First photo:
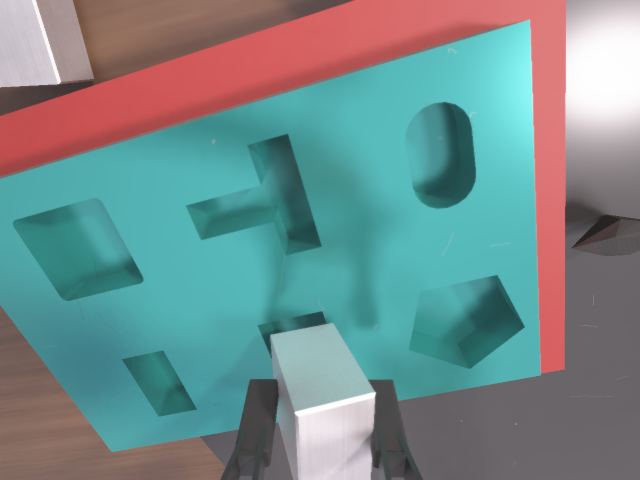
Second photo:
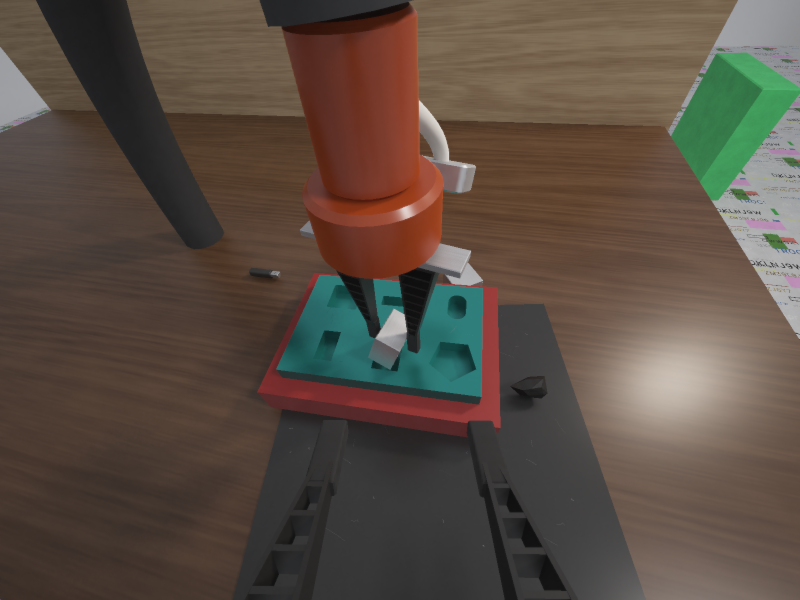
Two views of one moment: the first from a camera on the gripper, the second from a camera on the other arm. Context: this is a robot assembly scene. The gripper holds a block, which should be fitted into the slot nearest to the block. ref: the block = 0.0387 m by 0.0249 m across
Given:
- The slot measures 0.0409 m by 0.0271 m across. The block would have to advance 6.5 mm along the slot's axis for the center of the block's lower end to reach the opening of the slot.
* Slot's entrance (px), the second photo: [388, 352]
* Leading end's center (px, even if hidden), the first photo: [303, 368]
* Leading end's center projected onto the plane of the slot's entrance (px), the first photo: [303, 356]
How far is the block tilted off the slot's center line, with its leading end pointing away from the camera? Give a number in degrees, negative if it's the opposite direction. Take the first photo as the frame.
5
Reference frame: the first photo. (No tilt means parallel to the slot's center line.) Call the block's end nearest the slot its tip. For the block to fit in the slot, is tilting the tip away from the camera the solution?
No
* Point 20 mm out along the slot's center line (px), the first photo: [301, 394]
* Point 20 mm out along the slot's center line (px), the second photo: [386, 341]
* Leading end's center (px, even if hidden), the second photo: [387, 348]
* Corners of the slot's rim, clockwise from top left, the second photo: [379, 334], [404, 337], [397, 371], [370, 368]
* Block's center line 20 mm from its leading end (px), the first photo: [317, 404]
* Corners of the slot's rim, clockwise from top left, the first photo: [257, 325], [322, 311], [346, 385], [287, 396]
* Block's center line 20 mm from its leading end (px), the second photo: [391, 339]
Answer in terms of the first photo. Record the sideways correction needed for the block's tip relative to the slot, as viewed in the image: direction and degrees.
Right, 17°
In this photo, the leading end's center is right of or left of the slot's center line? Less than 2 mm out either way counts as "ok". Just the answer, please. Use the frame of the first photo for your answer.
ok
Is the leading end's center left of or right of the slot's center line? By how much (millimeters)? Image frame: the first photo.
0 mm
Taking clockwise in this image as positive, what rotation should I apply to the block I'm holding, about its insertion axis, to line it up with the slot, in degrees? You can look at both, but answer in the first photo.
-15°
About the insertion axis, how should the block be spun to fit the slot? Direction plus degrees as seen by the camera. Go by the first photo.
CCW 15°
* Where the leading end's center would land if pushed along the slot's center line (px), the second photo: [388, 352]
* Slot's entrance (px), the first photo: [303, 356]
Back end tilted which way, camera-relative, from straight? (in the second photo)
Toward the camera.
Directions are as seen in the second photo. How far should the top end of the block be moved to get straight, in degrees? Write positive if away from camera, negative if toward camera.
+7°
